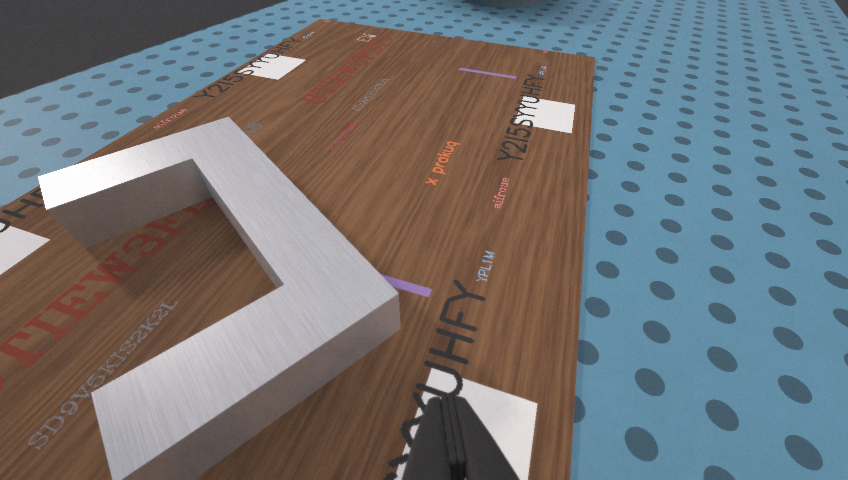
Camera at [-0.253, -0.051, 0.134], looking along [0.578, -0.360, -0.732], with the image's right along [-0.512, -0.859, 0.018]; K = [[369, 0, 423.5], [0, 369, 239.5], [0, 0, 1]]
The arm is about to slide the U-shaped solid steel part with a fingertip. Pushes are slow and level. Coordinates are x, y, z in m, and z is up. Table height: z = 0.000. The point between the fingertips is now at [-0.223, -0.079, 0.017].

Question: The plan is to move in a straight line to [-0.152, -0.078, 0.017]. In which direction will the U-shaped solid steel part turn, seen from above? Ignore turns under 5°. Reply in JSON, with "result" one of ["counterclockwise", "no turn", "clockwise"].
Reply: {"result": "counterclockwise"}
